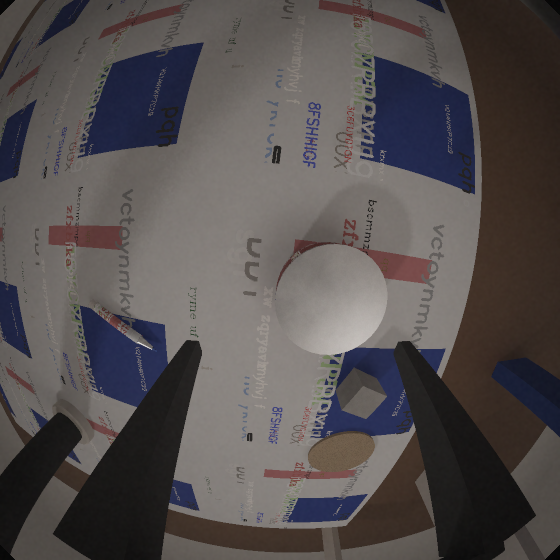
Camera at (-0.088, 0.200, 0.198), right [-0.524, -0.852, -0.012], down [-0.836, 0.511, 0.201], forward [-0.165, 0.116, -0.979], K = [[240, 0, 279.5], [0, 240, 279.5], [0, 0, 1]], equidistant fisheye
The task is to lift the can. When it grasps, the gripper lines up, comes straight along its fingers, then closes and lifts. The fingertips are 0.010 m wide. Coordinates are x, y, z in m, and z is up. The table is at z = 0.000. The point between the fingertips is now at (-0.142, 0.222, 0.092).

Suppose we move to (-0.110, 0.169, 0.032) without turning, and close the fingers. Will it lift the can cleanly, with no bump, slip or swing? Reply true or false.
false
